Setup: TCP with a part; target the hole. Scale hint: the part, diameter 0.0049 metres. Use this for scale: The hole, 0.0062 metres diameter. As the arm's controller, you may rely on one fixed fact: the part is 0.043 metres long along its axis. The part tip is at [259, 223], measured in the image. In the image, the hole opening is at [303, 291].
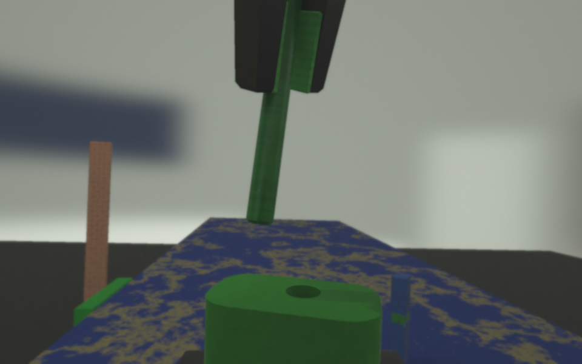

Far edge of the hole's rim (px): [302, 285]
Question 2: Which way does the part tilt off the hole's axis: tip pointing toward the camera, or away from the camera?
Toward
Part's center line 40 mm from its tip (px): [287, 8]
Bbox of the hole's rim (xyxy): [285, 285, 321, 298]
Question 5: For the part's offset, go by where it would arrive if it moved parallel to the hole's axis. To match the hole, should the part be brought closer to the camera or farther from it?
Closer
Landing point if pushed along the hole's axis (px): [257, 288]
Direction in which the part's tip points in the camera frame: [-0.12, 0.99, -0.09]
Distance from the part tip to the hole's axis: 8.1 mm
